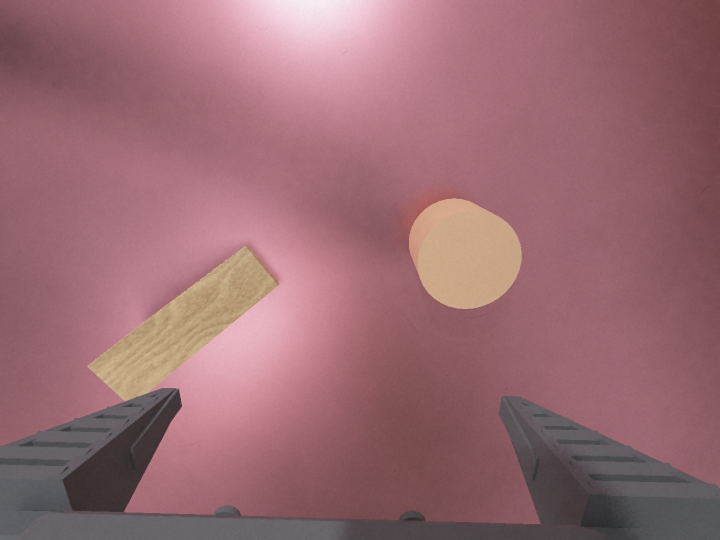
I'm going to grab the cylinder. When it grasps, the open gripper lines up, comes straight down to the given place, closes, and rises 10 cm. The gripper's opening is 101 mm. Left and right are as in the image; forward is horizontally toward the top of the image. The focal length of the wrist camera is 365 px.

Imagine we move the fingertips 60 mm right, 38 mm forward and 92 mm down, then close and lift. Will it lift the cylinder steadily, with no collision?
Yes

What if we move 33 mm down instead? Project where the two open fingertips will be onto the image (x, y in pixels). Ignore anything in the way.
(220, 344) and (471, 349)

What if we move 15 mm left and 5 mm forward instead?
(131, 383) and (453, 390)

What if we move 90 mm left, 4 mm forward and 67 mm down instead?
(64, 300) and (268, 304)

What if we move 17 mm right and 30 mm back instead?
(244, 471) and (540, 479)

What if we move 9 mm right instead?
(209, 397) and (529, 405)

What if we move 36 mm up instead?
(105, 501) and (557, 514)

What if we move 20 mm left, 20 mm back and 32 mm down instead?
(178, 388) and (419, 394)

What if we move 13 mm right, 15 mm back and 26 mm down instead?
(250, 385) and (504, 391)
